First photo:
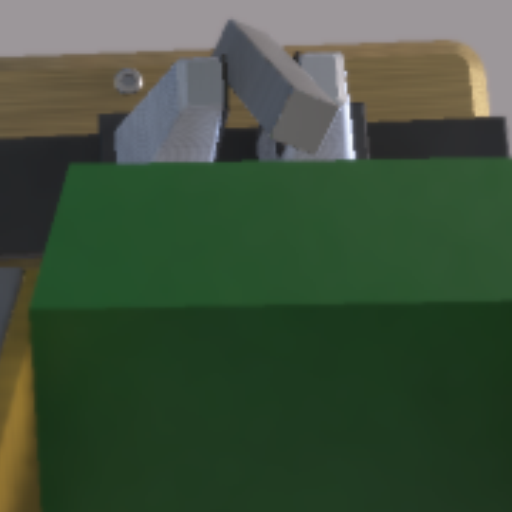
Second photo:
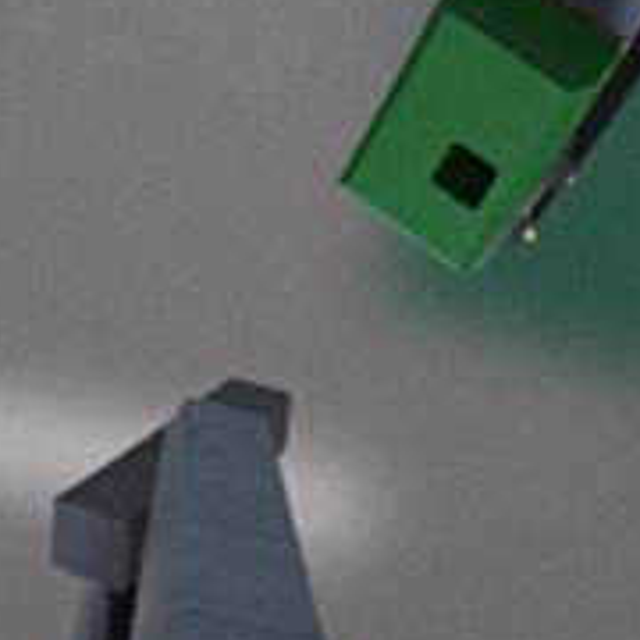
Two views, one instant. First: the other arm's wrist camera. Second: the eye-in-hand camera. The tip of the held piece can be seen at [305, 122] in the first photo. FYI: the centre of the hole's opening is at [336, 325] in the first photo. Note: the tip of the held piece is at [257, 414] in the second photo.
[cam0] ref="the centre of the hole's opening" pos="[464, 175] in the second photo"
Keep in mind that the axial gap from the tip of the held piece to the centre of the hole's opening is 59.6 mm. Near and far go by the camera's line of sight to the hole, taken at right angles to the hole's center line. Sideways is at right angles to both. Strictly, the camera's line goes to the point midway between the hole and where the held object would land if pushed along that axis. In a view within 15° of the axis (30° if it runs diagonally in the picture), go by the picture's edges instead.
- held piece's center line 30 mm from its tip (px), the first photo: [242, 51]
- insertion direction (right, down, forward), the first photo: [0.03, 0.31, -0.95]
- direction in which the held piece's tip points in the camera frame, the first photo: [0.28, 0.31, -0.91]
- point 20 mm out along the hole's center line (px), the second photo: [405, 237]
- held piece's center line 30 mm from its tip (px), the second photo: [98, 537]
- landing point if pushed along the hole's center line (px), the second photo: [477, 185]
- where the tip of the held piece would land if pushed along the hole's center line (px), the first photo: [336, 350]

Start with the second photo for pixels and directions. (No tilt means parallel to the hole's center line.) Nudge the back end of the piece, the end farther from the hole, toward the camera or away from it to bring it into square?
Away from it

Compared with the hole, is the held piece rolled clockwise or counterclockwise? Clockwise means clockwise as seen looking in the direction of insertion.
counterclockwise

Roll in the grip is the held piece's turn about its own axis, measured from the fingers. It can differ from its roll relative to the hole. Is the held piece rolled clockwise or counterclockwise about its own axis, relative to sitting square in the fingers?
counterclockwise

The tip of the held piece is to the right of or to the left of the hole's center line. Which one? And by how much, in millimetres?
right, 2 mm

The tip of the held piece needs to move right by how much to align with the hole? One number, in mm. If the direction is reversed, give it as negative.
-2
